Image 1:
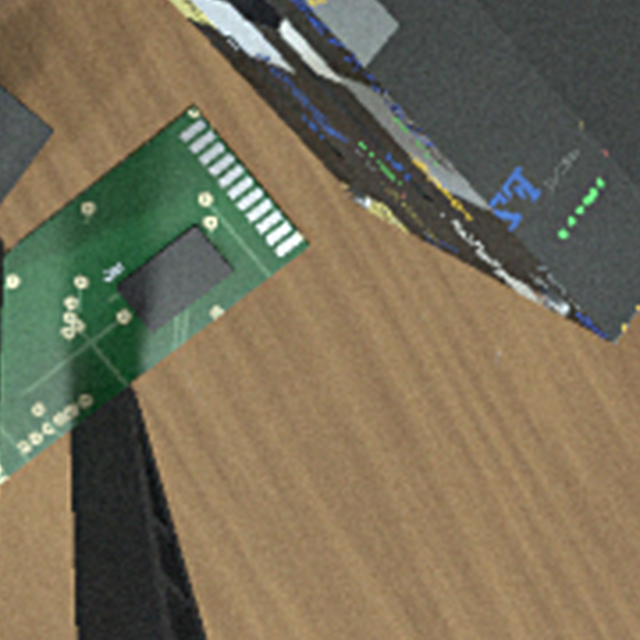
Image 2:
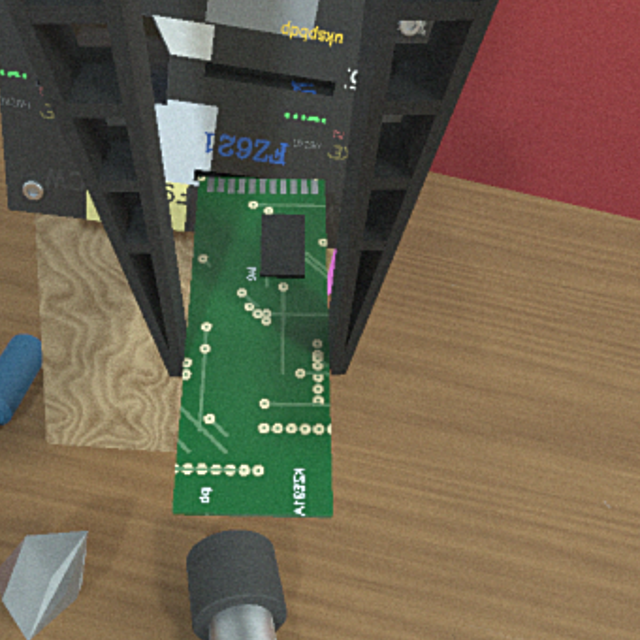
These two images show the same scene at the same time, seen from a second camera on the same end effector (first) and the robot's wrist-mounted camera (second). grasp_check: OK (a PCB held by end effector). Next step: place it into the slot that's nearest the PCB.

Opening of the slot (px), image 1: (286, 97)
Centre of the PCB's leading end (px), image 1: (251, 174)
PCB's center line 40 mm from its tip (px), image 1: (24, 350)
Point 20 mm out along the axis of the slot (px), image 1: (193, 208)
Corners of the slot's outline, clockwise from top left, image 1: (224, 34), (233, 37), (347, 160), (336, 155)
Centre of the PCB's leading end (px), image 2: (261, 180)
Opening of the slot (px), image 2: (253, 183)
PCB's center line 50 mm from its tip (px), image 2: (255, 409)
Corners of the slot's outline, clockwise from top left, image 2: (194, 168), (313, 184), (310, 196), (193, 181)
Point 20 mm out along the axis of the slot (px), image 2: (259, 228)
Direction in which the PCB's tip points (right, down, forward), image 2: [0.02, -0.89, 0.45]
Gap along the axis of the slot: 11.9 mm
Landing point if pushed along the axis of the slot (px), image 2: (258, 155)
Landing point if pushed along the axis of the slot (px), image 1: (307, 107)
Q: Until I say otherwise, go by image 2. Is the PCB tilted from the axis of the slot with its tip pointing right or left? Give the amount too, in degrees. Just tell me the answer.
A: Right, 7 degrees
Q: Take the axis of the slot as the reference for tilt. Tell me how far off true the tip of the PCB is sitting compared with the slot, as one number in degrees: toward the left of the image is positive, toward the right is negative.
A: -7°
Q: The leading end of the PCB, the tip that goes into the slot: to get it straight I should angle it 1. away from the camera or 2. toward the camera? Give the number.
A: 1
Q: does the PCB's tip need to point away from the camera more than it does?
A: yes
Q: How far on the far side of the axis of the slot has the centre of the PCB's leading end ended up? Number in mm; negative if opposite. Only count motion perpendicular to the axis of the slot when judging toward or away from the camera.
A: -5.7
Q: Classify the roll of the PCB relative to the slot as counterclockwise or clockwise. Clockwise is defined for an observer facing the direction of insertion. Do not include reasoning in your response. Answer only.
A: Counterclockwise
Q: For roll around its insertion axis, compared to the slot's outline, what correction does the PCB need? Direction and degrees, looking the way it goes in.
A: Clockwise 10°
